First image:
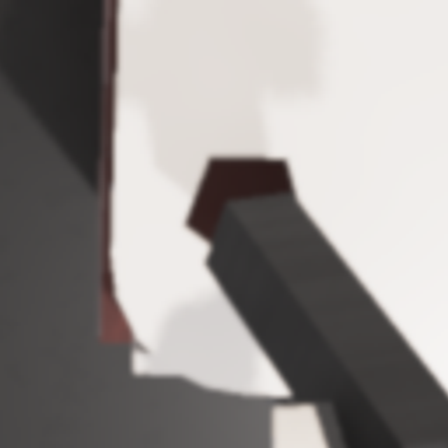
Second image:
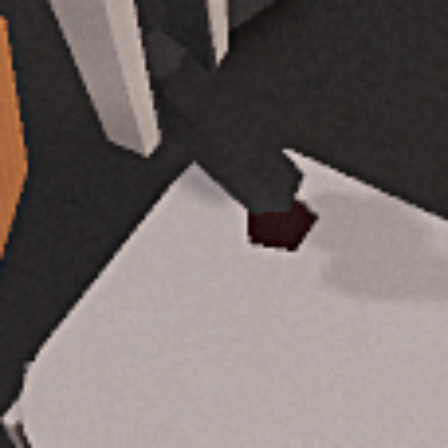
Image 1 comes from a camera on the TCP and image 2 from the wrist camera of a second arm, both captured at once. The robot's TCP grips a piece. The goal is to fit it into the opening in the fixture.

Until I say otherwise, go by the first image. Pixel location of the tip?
x=257, y=239
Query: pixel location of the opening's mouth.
x=245, y=209
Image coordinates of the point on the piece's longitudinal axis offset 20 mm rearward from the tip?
x=318, y=325
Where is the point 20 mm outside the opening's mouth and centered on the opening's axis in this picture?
x=257, y=255
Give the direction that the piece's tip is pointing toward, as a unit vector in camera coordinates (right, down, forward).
[-0.28, -0.59, 0.76]
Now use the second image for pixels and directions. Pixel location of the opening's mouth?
x=279, y=220
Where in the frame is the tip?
x=273, y=186
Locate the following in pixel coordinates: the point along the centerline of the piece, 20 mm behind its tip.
x=230, y=143
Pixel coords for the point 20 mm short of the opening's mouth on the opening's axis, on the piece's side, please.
x=272, y=165
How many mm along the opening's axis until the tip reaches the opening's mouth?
13 mm
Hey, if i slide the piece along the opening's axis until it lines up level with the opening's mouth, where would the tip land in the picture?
x=278, y=222
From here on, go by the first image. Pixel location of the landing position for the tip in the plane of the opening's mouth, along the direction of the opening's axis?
x=249, y=209
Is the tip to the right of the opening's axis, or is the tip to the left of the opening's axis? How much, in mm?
0 mm
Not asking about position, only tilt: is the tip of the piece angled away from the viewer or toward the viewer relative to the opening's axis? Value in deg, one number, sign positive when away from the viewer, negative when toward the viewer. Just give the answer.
-18
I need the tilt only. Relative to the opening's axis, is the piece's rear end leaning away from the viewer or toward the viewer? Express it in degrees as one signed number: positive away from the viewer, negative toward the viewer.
18
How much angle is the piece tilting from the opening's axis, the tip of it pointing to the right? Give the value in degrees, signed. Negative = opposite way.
-13
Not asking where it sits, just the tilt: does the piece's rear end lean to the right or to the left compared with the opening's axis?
right
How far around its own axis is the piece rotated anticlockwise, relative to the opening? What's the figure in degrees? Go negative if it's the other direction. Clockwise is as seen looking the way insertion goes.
3
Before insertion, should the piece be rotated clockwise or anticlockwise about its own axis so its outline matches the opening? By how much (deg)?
3° clockwise
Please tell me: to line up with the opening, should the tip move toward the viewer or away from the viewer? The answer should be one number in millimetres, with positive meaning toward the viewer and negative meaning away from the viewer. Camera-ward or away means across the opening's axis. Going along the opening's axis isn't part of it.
0
